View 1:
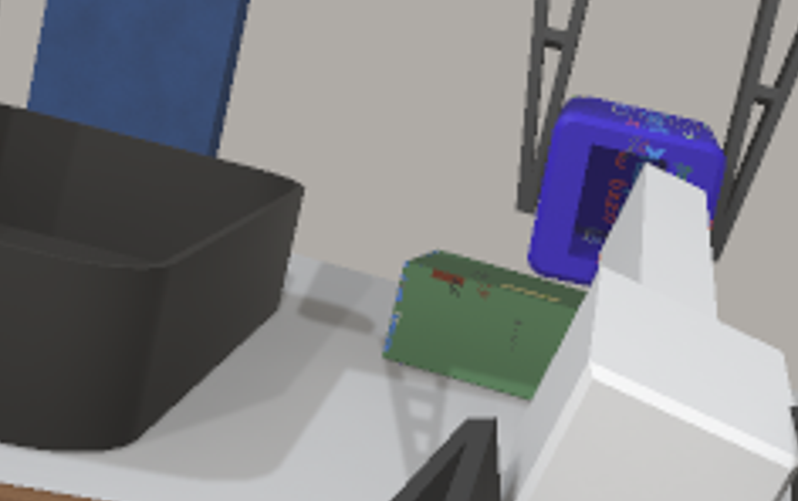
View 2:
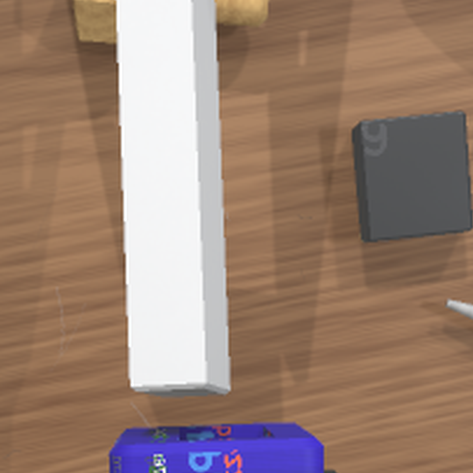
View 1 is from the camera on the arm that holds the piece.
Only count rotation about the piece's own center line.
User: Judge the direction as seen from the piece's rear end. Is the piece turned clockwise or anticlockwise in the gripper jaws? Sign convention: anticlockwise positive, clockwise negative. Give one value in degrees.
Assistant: -28
